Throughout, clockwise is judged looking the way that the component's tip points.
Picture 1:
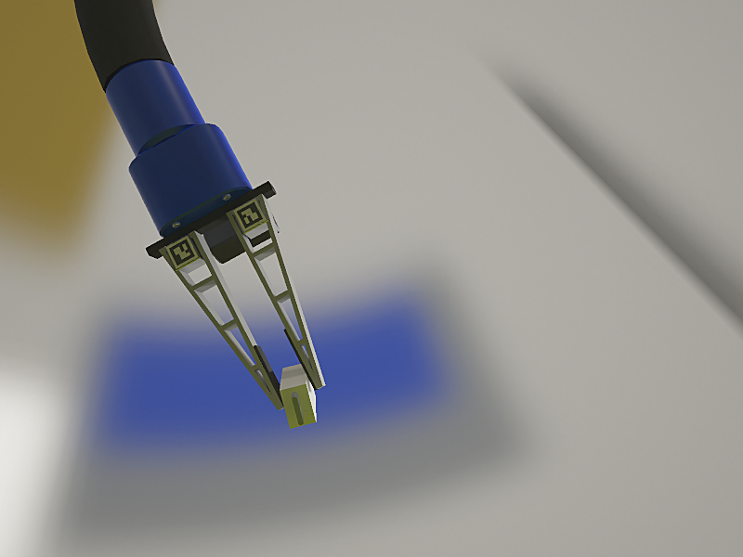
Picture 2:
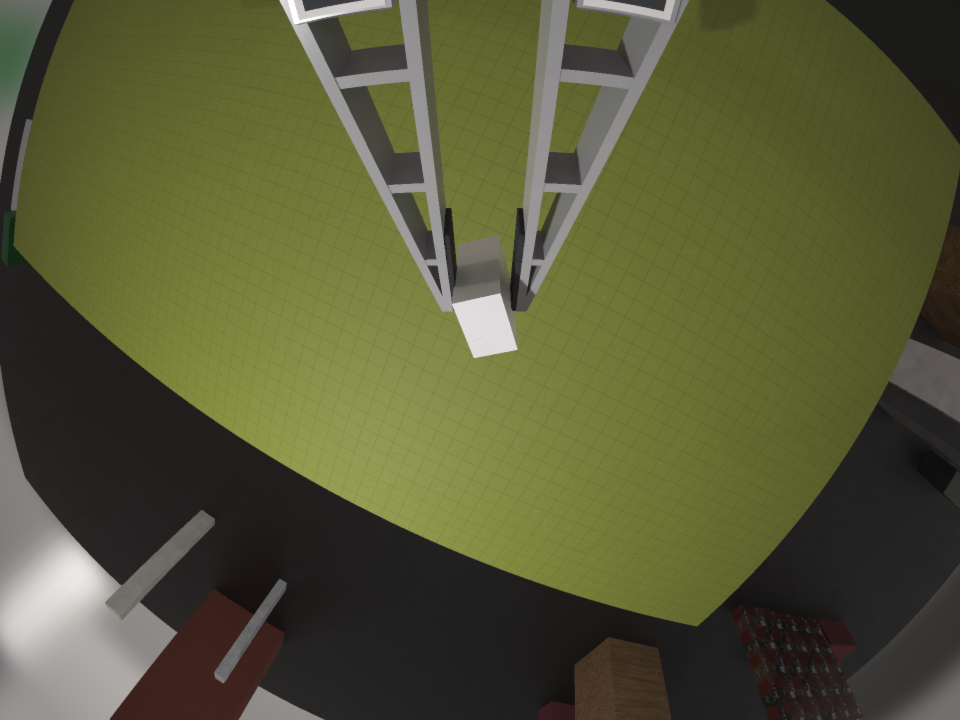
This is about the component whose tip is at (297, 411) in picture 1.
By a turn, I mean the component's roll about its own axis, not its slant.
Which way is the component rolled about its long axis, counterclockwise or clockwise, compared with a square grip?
counterclockwise
